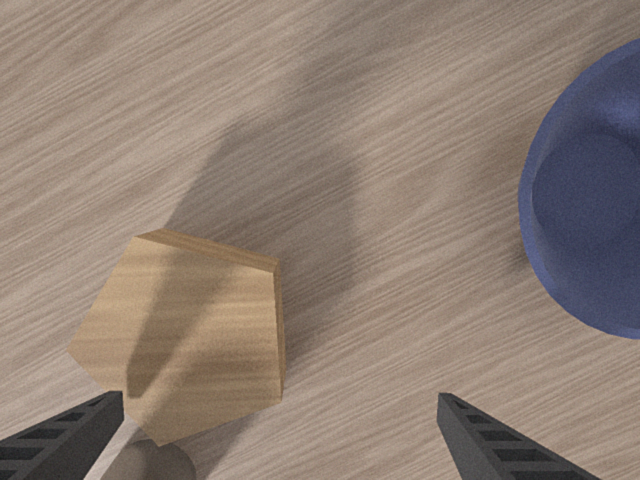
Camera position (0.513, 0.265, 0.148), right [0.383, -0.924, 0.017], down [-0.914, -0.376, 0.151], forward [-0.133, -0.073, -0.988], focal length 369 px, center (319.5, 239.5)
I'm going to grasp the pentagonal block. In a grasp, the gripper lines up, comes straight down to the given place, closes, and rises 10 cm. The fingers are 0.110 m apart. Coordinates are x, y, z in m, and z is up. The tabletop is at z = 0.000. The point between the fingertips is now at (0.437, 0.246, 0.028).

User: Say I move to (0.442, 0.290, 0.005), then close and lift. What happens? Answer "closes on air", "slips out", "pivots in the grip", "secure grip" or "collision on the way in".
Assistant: secure grip
